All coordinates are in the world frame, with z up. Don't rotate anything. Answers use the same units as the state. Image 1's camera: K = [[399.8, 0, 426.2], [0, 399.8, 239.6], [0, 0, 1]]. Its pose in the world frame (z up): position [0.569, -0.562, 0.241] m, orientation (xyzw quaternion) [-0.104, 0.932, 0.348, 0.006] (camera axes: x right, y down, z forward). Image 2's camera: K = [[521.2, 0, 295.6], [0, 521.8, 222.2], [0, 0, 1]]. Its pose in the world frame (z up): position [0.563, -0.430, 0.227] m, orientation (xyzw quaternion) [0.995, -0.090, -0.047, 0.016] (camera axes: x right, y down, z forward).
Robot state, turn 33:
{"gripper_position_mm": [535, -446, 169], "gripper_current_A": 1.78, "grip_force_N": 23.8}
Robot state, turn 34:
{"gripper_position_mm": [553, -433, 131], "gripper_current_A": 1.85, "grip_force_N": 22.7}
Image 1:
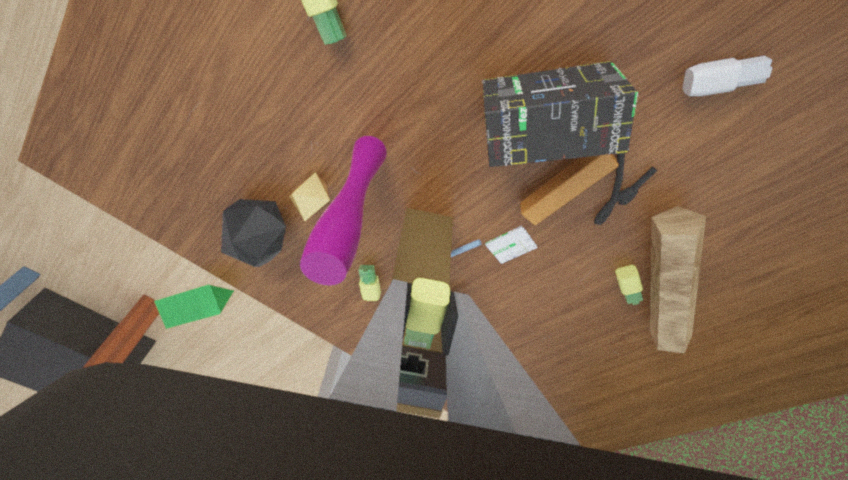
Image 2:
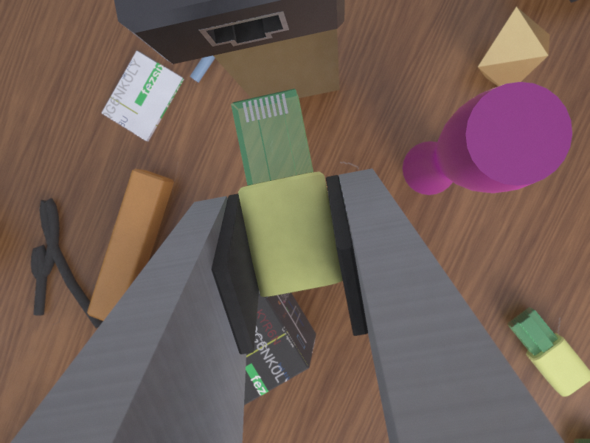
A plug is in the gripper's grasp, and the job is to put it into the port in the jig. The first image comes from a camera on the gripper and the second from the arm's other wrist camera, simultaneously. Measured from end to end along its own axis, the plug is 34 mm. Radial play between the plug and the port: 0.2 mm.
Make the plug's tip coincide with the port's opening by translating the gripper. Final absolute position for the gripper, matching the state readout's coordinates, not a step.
[553, -423, 138]
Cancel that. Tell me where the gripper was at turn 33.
[535, -446, 169]
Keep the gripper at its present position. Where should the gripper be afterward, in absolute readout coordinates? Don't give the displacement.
[553, -433, 131]
